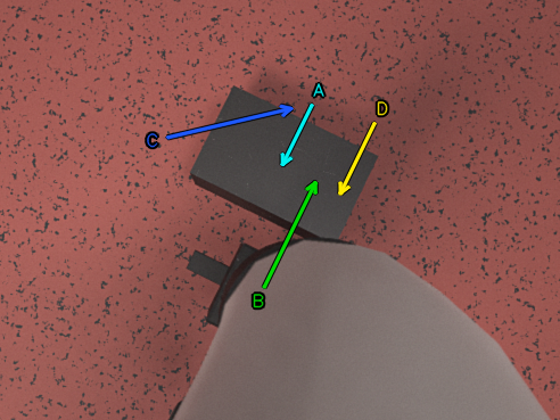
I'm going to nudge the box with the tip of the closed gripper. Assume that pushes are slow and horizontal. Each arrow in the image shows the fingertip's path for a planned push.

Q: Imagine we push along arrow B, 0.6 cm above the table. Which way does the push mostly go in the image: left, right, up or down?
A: up

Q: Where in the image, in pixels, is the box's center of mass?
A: (278, 171)

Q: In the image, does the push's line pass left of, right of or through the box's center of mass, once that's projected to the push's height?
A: Right of it

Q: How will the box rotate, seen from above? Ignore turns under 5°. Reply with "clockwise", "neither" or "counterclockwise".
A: counterclockwise
